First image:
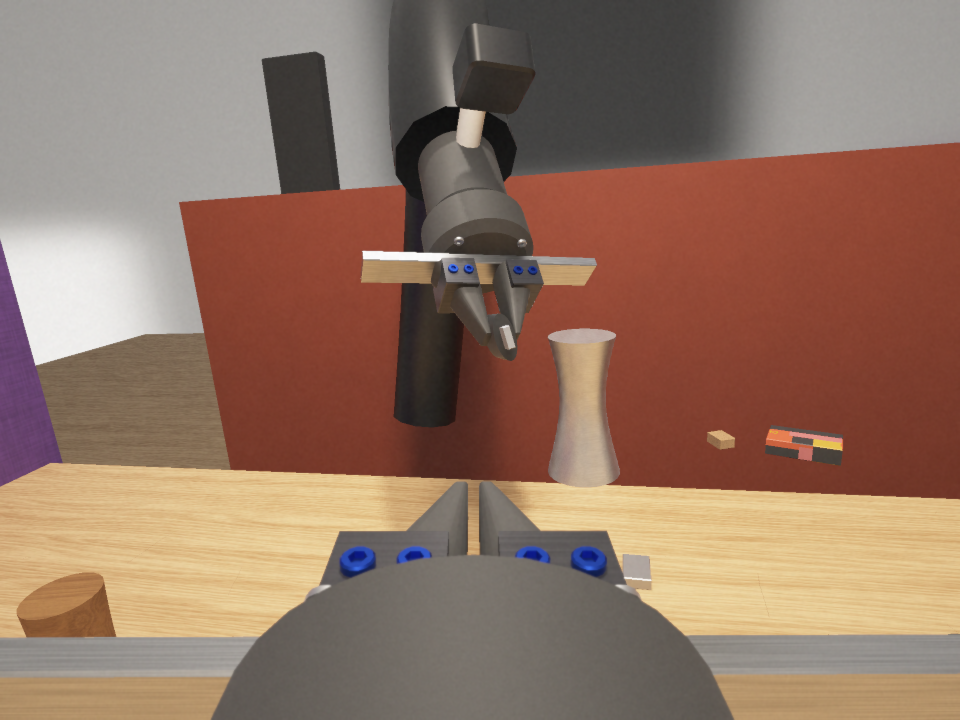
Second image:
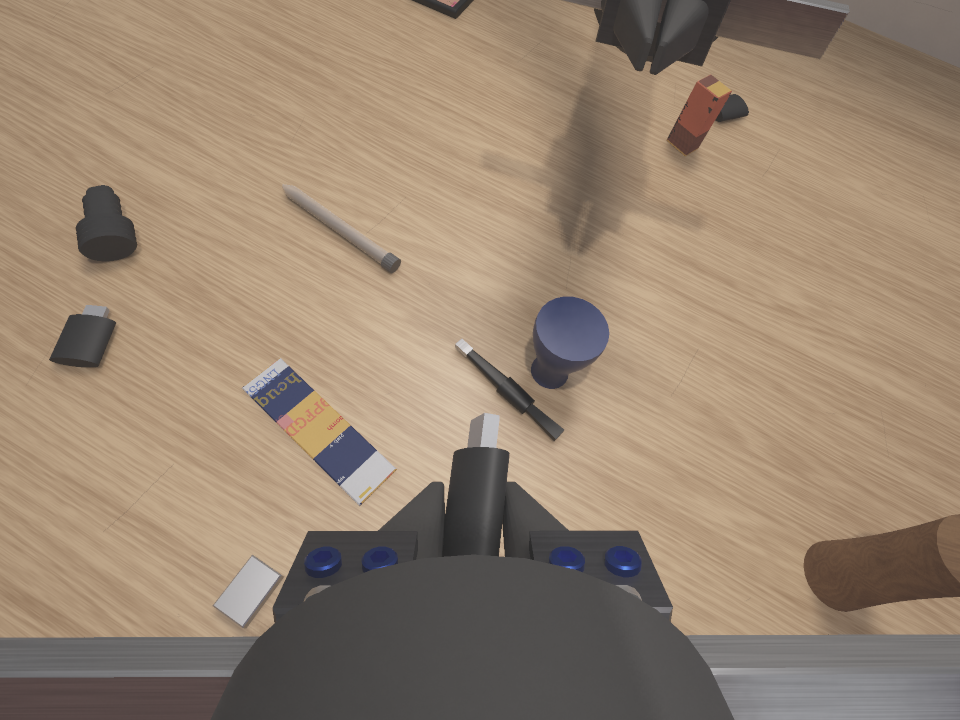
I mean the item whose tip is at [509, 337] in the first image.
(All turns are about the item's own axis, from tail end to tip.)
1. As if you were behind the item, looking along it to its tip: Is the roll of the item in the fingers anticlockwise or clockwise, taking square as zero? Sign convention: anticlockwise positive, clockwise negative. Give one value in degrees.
-16
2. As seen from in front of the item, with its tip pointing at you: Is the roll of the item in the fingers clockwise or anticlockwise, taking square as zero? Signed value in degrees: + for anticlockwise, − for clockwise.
16
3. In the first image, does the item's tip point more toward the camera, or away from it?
toward
